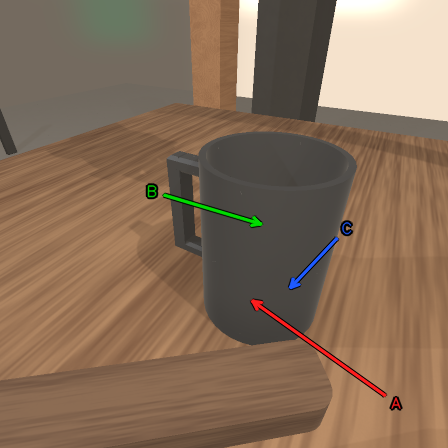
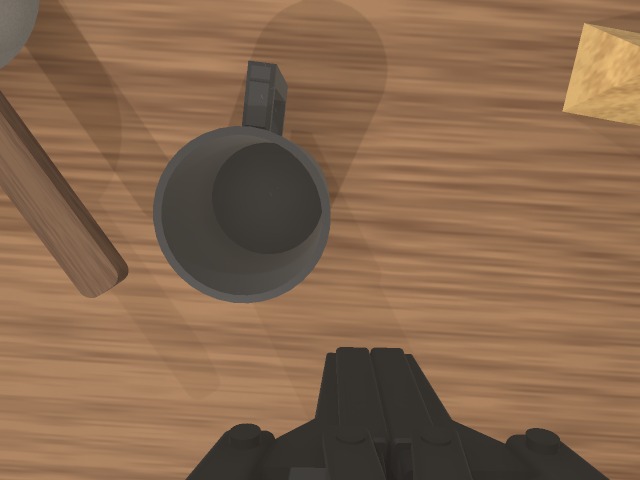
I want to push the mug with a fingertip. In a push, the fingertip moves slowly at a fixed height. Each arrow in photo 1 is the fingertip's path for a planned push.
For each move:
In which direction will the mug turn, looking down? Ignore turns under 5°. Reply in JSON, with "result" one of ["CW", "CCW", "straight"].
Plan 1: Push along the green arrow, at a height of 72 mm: {"result": "CCW"}
